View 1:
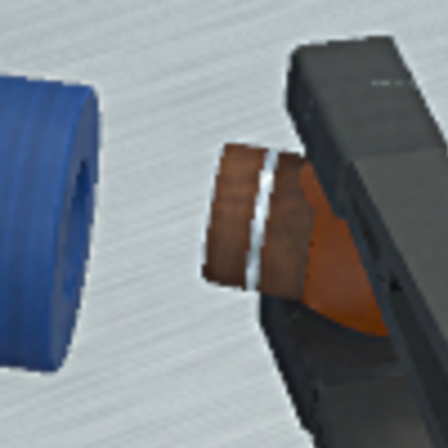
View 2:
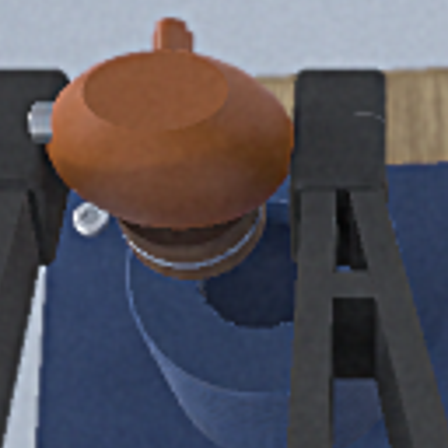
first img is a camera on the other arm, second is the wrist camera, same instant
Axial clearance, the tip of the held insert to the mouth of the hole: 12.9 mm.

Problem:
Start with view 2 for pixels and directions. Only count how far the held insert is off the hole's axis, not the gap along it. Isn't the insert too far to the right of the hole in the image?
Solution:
No

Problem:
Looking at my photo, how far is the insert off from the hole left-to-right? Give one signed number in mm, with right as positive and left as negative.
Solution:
-4.7 mm

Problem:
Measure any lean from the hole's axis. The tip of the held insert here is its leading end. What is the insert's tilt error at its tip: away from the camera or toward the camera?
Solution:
The tip is off by 2° away from the camera.

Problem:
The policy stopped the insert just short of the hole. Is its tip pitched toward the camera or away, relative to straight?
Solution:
Its tip is pitched away from the camera.
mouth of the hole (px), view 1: (76, 229)
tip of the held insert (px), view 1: (214, 211)
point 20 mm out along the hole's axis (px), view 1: (288, 259)
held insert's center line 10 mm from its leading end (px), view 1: (322, 230)
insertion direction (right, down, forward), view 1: [-0.97, -0.11, 0.22]
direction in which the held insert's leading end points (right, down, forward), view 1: [-0.96, -0.15, 0.22]
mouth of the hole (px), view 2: (262, 262)
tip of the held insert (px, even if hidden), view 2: (195, 213)
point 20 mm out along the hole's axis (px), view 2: (238, 180)
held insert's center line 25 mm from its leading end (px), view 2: (157, 97)
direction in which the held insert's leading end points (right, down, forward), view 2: [0.01, 0.40, 0.92]
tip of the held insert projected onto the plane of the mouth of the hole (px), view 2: (213, 263)
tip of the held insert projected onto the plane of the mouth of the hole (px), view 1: (76, 192)

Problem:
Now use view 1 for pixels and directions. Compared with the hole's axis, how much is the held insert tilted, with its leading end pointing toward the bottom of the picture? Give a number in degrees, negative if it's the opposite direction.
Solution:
-2
